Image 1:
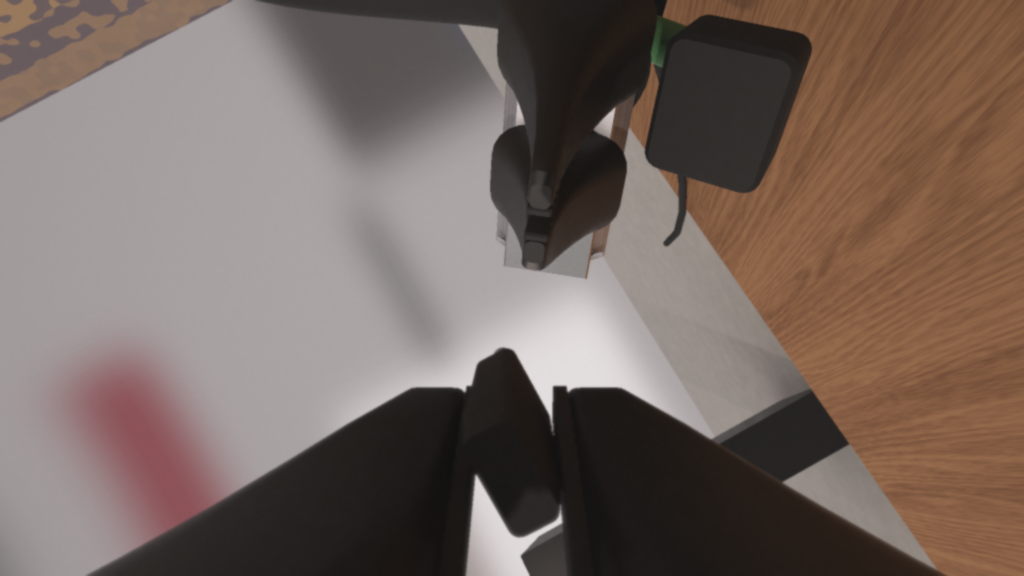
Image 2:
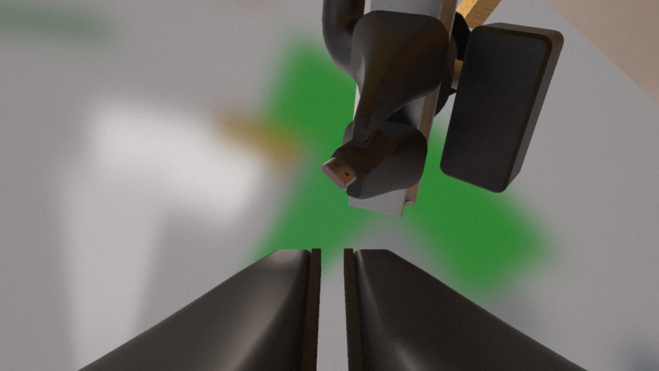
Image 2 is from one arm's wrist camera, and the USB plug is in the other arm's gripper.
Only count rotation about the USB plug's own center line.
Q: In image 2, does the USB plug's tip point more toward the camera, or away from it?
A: Toward
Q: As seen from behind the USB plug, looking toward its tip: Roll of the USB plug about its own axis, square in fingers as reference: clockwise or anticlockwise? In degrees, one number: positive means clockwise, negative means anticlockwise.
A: -28
